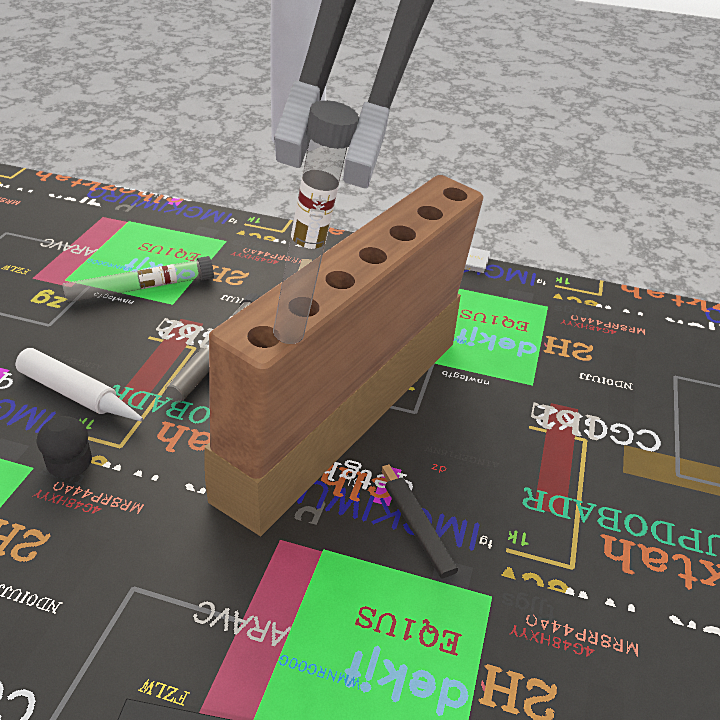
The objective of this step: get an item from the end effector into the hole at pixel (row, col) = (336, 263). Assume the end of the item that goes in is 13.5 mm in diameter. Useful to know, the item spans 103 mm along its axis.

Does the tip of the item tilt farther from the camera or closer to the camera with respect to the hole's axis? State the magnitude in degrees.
farther, 1 degree
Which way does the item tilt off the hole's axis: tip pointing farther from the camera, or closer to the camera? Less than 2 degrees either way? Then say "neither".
neither
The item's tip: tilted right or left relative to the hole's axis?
left
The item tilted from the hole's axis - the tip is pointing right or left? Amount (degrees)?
left, 5 degrees
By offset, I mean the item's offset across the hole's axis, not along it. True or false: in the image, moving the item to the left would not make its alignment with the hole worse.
True
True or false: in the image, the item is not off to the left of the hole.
True
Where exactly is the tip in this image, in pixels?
(288, 334)
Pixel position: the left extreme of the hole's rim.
(247, 335)
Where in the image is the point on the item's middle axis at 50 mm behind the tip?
(308, 240)
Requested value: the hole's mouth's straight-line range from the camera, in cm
33.5 cm
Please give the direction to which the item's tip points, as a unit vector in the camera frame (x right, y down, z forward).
[-0.22, 0.70, 0.68]
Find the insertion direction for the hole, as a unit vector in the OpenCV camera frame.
[-0.12, 0.72, 0.68]
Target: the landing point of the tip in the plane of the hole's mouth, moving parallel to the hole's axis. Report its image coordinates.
(287, 340)
